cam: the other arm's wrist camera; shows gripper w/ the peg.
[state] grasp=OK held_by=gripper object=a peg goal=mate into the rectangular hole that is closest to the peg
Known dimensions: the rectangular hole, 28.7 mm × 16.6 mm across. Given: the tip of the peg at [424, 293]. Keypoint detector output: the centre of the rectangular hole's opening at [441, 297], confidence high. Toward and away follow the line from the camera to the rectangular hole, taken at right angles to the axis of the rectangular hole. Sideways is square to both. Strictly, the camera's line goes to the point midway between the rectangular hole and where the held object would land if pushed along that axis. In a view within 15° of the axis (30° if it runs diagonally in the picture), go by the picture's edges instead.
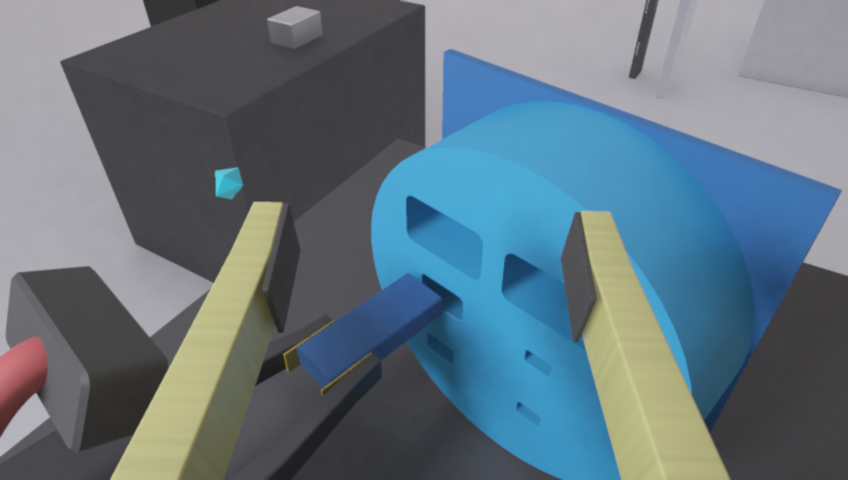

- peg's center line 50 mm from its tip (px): [349, 347]
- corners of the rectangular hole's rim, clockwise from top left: [421, 272], [462, 300], [461, 322], [421, 295]
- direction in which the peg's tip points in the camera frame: [0.72, -0.47, 0.51]
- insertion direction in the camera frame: [0.70, -0.46, 0.55]
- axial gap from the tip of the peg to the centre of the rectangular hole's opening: 2.3 mm
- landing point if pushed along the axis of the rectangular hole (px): [427, 291]
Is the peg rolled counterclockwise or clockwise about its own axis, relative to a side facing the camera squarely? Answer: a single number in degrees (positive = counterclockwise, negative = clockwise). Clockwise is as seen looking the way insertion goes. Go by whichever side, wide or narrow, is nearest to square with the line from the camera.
33.8
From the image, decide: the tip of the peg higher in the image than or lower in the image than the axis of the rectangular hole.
higher
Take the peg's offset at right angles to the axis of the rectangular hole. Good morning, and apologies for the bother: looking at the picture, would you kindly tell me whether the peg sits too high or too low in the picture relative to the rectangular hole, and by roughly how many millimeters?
Too high, by 6.7 mm
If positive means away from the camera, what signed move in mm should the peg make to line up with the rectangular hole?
-7.7 mm
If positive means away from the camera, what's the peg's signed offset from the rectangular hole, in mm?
+7.7 mm
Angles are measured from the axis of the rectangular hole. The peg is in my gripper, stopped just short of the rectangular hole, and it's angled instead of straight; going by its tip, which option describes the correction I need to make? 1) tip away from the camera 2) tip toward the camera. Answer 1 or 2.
1
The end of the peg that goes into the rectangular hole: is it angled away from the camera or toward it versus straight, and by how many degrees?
Toward the camera, 2.6°
